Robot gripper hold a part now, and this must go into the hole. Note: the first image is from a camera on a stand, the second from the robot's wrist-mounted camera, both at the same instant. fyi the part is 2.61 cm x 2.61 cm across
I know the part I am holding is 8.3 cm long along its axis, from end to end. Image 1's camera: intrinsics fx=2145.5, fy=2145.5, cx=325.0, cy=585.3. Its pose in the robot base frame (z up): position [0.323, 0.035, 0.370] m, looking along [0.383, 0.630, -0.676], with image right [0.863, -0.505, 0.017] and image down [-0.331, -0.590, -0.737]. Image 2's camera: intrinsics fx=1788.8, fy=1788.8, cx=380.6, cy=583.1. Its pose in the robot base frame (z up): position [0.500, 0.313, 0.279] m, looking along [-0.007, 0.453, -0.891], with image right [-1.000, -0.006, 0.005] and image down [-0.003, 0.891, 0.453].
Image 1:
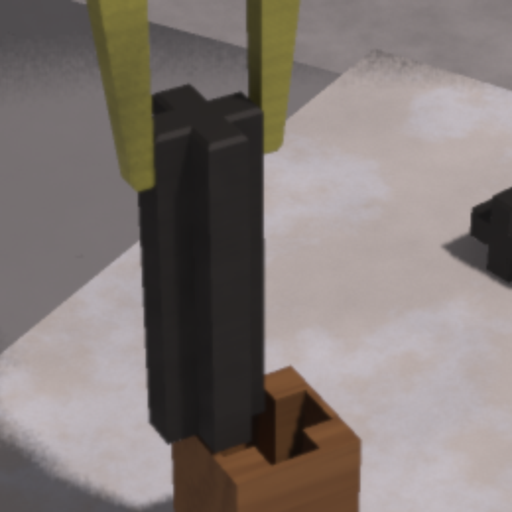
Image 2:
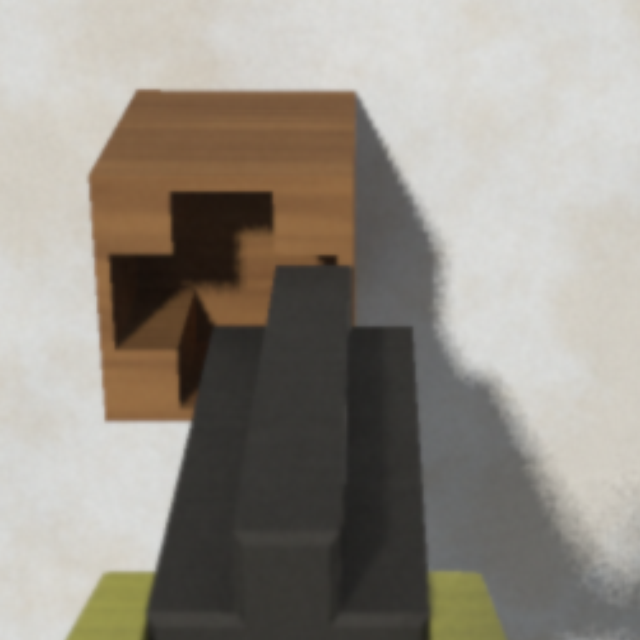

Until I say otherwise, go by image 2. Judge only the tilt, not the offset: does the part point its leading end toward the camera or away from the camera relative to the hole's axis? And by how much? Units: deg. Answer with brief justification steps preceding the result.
Leading end at (314, 358)
50 mm back along its center line: (300, 515)
If it were straight, that would be at (300, 515)
The difference has a component of 0.0 px away from the camera
At about 8.38 px/mm, that's 0.0 / 8.38 = 0.0 mm
Its rear end leans asin(0.0 / 50) = 0° that way
Final answer: 0°

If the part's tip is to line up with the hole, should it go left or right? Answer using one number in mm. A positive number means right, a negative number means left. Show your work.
Leading end at (314, 358), hole at (224, 303)
Gap along the axis ≈ 0.2 mm
Pushed straight in, it lands at (314, 357)
Its miss has a component of 96.4 px right
Scale that way ≈ 7.58 px/mm
Offset = 96.4 / 7.58 = 12.7 mm
Final answer: -12.7

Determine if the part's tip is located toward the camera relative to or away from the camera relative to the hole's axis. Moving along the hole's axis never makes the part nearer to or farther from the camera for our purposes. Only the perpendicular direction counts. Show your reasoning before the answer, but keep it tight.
Image 2: leading end at (314, 358), hole at (224, 303)
Image 1: leading end at (207, 420), hole at (264, 422)
Let g be the gap along the axis, d the offset away from image 2's camera, and s the offset to the right in image 2
s ≈ 12.7 mm
In image 2 it looks 4.2 mm out along the axis: 0.32 g + 0.94 d - 0.08 s = 4.2
In image 1 it looks 0.7 mm out along the axis: 0.79 g + 0.58 d - 0.21 s = 0.7
Solving: g = 0.3 mm, d = 5.5 mm
Final answer: away
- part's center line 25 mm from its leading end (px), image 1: (204, 334)
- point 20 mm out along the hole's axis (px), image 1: (264, 355)
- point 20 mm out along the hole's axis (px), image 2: (212, 354)
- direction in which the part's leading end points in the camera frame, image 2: [0.00, -0.45, 0.89]
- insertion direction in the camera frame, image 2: [0.00, -0.45, 0.89]
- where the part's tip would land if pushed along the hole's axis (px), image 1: (207, 420)

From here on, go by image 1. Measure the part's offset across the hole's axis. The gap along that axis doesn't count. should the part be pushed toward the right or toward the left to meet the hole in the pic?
toward the right
